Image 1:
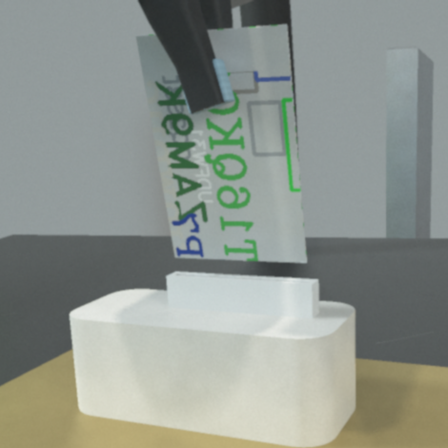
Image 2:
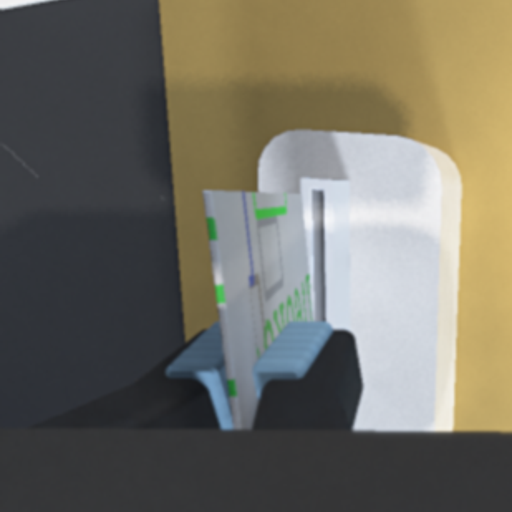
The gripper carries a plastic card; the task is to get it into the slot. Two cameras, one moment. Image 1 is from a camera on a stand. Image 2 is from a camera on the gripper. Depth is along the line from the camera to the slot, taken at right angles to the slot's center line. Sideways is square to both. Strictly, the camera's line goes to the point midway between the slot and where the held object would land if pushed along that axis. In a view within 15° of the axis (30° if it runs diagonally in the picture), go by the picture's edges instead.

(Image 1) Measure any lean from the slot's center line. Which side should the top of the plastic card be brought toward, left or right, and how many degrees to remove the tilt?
Right, 4.6°

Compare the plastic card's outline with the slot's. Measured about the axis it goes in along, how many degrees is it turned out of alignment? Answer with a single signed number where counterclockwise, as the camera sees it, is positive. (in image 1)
+4.0 degrees

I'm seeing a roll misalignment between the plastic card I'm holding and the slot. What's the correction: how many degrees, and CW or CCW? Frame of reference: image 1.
4.0° CW

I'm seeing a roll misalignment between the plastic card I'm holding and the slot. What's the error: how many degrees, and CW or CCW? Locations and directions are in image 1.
4.0° CCW

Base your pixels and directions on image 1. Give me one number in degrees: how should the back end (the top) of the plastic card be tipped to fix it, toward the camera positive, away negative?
-14.4°

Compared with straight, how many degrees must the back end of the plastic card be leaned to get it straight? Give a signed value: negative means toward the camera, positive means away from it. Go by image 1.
+14.4°
